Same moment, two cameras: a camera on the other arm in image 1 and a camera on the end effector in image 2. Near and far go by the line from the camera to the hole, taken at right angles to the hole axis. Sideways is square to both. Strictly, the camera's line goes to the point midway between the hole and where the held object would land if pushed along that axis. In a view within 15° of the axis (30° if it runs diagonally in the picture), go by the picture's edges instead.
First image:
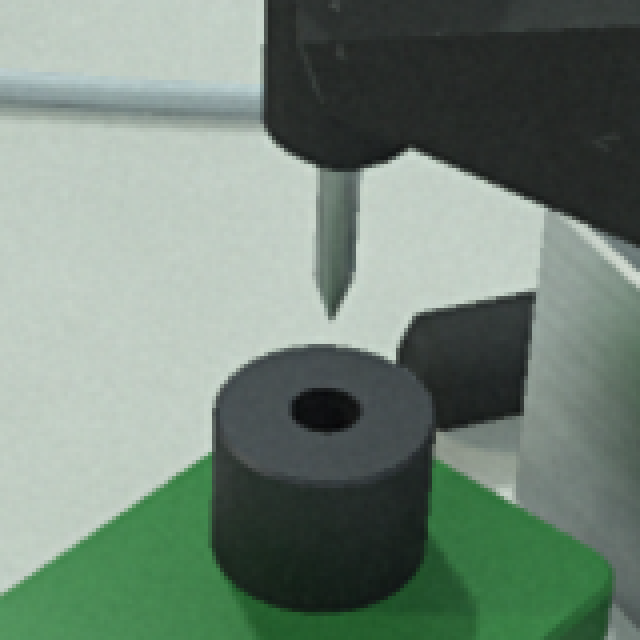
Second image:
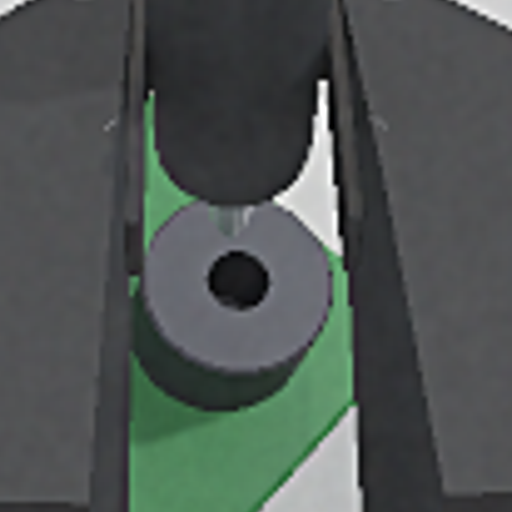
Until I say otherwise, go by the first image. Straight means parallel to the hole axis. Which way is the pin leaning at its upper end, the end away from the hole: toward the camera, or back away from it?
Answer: Toward the camera

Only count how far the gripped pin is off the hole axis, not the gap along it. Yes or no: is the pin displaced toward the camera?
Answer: Yes

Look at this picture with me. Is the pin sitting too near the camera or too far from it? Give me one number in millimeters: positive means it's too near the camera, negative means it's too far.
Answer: +2 mm
